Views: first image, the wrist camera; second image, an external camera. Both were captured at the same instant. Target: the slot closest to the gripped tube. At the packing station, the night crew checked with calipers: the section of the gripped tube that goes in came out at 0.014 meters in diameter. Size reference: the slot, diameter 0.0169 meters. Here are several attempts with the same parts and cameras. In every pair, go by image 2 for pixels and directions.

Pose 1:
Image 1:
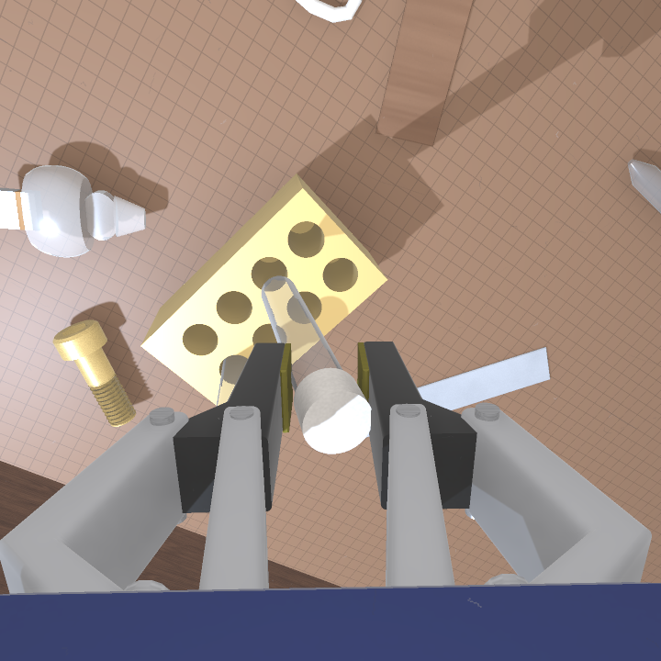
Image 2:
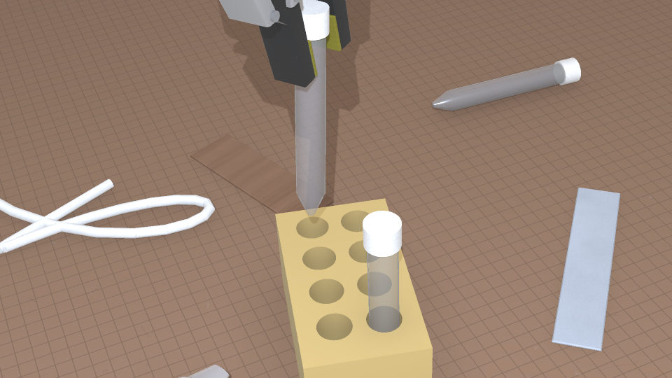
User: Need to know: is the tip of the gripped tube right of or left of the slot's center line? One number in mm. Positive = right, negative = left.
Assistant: -2.3

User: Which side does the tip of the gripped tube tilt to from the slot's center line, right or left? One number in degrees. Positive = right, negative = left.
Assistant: -3

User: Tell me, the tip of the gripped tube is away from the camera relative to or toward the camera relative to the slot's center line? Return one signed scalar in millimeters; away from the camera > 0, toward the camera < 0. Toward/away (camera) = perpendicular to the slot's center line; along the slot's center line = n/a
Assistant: 4.3

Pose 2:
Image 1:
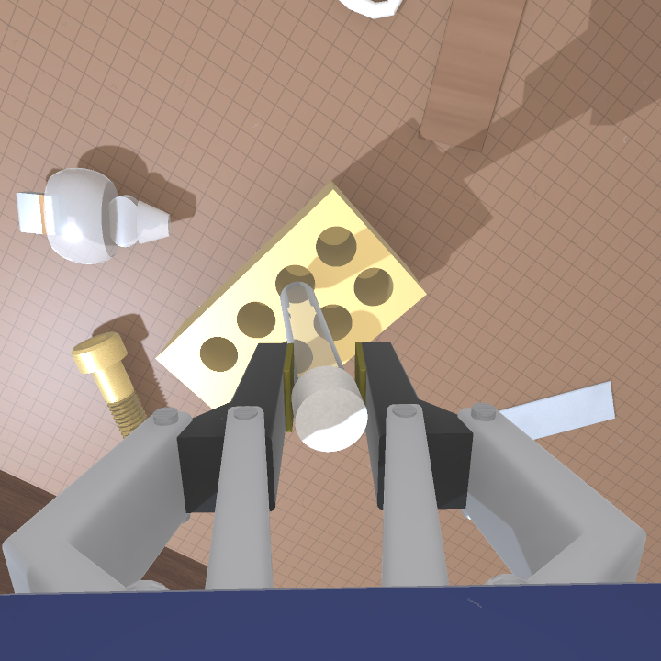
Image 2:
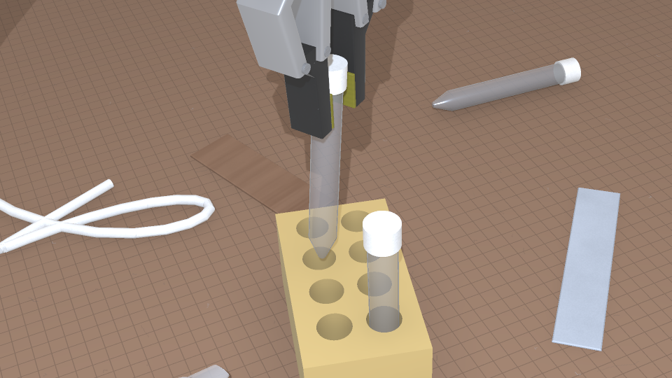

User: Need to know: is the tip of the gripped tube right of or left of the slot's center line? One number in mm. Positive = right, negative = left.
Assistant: 1.4

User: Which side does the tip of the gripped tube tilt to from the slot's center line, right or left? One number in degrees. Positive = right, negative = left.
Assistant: -5

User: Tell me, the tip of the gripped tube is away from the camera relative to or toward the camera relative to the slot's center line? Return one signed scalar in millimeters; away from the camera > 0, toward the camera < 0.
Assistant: -1.0
